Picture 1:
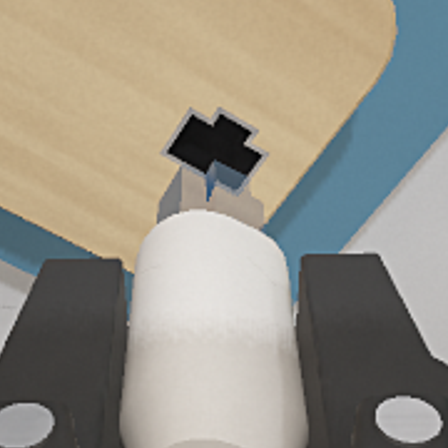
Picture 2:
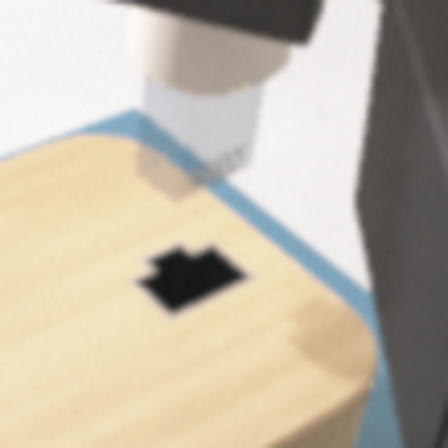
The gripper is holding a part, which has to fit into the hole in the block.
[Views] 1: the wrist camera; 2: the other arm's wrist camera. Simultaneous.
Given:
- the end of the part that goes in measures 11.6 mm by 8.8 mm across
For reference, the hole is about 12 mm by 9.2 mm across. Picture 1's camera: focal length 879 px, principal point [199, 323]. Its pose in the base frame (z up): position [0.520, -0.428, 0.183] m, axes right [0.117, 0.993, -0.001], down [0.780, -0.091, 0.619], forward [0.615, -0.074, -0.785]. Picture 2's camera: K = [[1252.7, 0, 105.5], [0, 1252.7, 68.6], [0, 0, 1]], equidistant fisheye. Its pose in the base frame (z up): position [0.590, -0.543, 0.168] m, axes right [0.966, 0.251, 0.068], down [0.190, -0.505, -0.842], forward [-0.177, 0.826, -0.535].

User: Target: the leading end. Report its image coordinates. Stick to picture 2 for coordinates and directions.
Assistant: [193, 171]
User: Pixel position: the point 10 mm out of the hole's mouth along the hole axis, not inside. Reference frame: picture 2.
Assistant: [202, 213]
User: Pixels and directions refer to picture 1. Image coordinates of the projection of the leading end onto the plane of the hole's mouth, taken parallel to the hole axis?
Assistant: [209, 144]
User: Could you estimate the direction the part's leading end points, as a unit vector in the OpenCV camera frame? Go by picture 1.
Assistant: [0.00, -0.62, 0.79]
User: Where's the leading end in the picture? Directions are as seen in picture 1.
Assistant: [210, 201]
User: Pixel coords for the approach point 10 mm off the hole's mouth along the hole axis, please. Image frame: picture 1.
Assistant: [215, 188]
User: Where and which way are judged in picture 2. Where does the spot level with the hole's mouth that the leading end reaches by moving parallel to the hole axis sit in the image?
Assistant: [178, 280]
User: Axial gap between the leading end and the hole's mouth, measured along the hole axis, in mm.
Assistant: 16 mm
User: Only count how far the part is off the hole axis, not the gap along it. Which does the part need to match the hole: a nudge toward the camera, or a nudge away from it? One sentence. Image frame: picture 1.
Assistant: It needs a nudge away from the camera.
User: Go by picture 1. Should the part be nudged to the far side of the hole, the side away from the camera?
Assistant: Yes
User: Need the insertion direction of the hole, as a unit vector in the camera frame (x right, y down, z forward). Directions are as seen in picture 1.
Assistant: [0.00, -0.62, 0.79]
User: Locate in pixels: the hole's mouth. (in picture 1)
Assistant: [214, 153]
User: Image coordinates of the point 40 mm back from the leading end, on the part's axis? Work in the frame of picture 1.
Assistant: [214, 424]
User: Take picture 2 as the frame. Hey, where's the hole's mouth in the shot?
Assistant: [193, 279]
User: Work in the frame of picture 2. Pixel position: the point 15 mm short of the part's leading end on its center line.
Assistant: [209, 55]
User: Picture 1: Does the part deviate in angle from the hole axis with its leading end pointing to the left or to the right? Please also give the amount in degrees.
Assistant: 0 degrees
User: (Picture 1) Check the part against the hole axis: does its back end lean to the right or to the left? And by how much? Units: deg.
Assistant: 0 degrees
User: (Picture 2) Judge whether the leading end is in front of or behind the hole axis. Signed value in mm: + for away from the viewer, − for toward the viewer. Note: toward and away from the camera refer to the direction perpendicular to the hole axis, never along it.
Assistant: 0
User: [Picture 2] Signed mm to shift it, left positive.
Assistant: -2 mm
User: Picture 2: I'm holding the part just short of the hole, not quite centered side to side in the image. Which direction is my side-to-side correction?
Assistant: Rightward.
